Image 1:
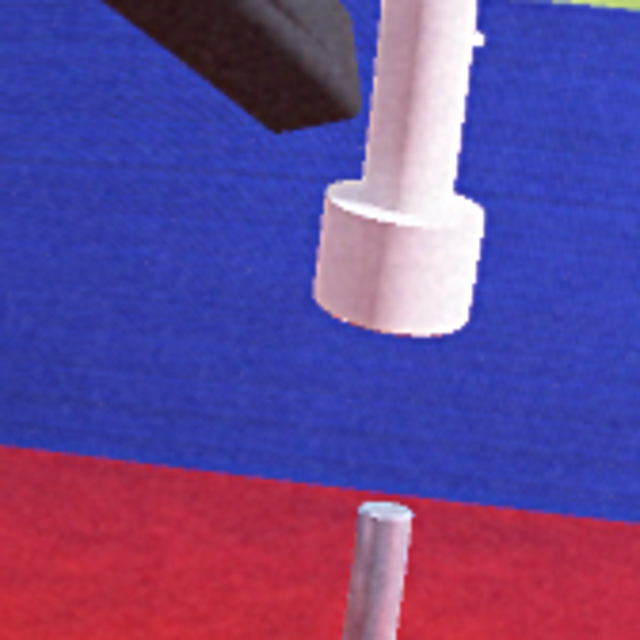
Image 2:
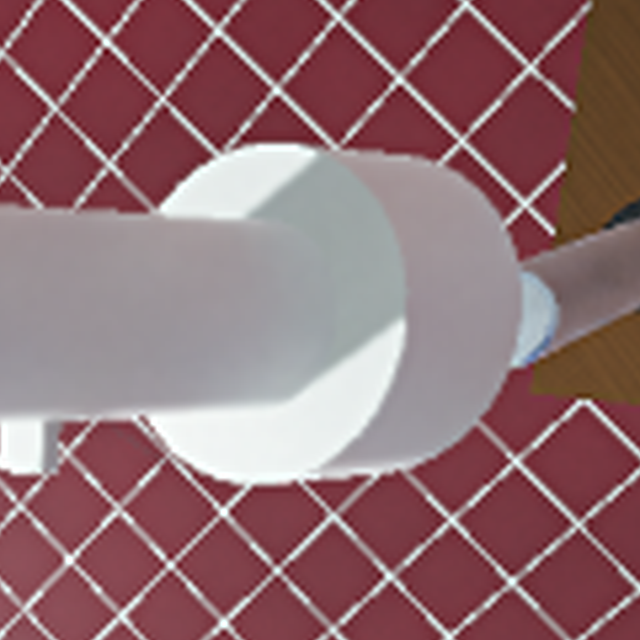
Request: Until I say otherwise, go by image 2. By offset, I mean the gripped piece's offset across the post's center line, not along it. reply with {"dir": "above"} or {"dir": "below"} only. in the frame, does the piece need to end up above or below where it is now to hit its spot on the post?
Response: {"dir": "below"}

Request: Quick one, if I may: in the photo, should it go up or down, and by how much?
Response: Down, 3 mm

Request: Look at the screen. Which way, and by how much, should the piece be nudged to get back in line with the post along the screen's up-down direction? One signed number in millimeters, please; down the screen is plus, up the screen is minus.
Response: +3 mm

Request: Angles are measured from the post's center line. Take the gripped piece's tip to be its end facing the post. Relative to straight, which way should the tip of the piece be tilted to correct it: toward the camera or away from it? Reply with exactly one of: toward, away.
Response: away

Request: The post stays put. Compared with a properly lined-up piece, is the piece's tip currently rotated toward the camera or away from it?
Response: The tip is rotated 9° toward the camera.

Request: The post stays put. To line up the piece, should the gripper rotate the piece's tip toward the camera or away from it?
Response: Rotate the tip 9° away from the camera.

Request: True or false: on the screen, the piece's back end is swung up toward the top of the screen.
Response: True

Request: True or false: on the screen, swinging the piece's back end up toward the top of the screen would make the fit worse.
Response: True
